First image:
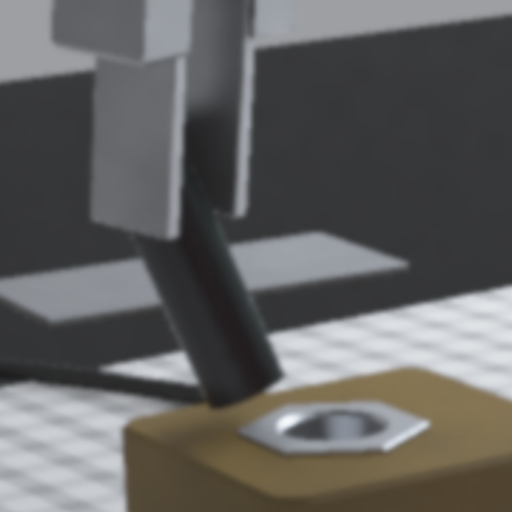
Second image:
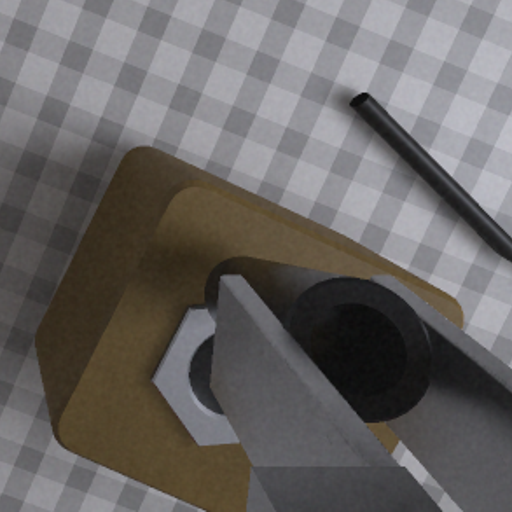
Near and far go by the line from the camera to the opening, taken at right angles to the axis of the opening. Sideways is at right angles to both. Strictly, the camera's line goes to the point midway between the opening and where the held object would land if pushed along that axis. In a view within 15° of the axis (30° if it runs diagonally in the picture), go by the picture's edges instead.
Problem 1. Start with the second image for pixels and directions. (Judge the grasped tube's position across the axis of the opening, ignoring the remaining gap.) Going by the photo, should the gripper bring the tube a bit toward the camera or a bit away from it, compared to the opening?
A bit away from the camera, 15.0 mm.
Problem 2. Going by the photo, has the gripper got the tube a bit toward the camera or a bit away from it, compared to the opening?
A bit toward the camera, 15.0 mm.
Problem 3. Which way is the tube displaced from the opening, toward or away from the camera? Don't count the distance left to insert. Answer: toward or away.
toward
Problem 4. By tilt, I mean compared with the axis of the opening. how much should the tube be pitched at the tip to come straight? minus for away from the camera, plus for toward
+21°
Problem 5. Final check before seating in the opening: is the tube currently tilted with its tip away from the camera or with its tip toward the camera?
It is tilted with its tip 21° away from the camera.
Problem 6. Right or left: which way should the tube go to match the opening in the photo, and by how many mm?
Left, 12.0 mm
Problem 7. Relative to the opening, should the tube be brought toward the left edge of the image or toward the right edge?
It should be brought toward the left edge.
